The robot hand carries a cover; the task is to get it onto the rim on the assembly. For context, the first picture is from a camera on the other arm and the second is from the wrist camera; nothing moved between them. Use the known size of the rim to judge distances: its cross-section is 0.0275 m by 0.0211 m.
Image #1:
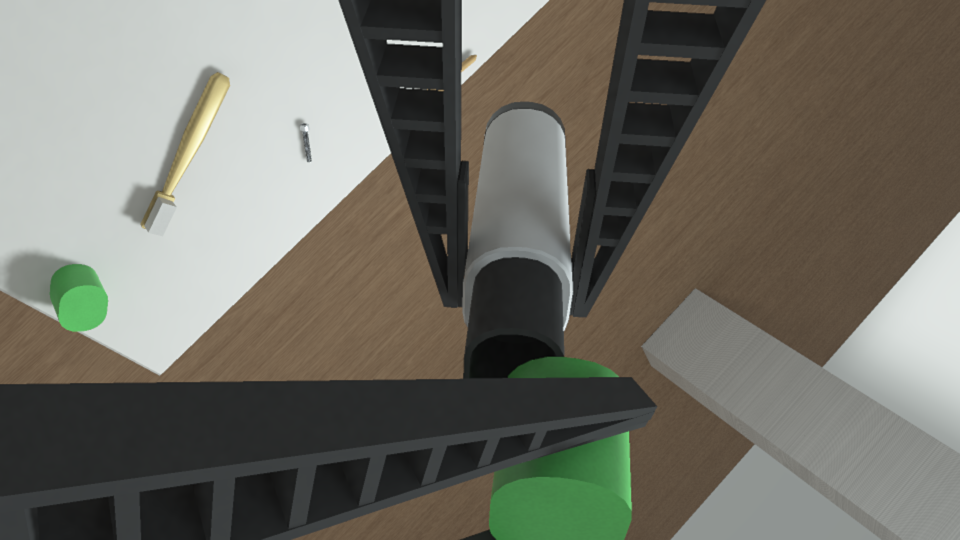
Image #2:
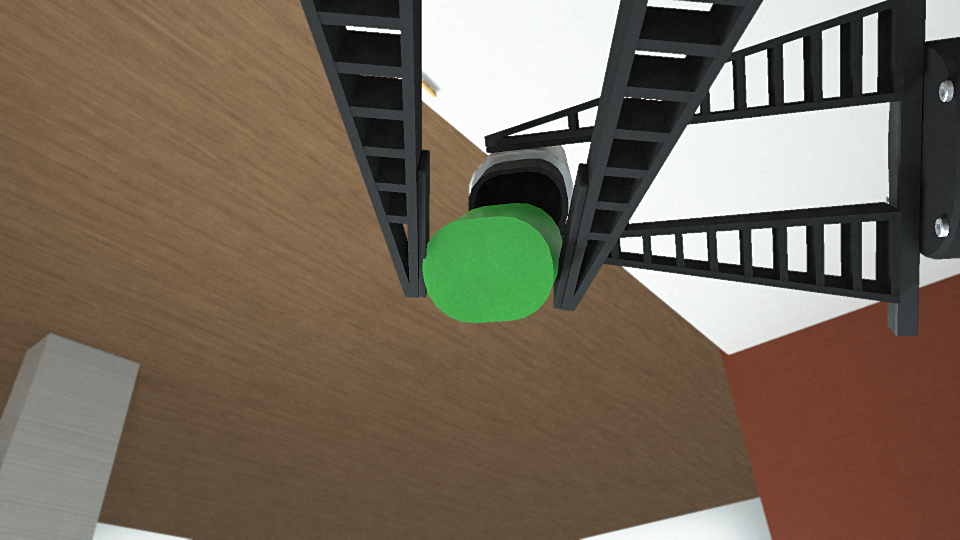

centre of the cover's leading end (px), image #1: (563, 404)
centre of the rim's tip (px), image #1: (512, 376)
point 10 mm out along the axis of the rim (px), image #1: (511, 412)
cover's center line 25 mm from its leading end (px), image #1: (558, 514)
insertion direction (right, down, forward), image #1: [0.07, -0.61, 0.79]
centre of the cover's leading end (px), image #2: (505, 250)
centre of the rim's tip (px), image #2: (518, 206)
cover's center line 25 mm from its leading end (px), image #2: (488, 269)
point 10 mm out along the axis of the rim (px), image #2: (516, 213)
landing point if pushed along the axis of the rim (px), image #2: (505, 248)
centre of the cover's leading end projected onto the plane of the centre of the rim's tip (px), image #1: (563, 395)

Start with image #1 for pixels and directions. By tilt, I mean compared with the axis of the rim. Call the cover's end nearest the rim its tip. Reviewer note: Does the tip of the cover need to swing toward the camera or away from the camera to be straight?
The tip needs to swing 6° away from the camera.

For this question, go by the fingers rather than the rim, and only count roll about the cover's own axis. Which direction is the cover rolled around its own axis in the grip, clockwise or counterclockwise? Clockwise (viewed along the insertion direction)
counterclockwise

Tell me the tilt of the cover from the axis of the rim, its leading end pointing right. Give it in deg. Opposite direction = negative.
+3

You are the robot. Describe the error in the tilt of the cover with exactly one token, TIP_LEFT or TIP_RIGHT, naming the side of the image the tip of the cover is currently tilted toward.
TIP_RIGHT

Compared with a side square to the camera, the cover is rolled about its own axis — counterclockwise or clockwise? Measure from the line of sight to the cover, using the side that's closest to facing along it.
clockwise

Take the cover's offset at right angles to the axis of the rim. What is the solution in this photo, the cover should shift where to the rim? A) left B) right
A

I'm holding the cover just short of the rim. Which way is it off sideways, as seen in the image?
Right.

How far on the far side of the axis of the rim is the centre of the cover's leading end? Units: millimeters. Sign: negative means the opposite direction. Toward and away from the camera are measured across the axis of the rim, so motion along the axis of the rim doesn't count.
+6

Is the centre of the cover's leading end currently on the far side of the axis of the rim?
yes

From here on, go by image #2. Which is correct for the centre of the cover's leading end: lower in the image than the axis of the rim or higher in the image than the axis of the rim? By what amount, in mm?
lower, 12 mm

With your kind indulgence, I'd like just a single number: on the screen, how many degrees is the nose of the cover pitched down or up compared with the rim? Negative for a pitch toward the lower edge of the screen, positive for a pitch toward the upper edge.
-2°
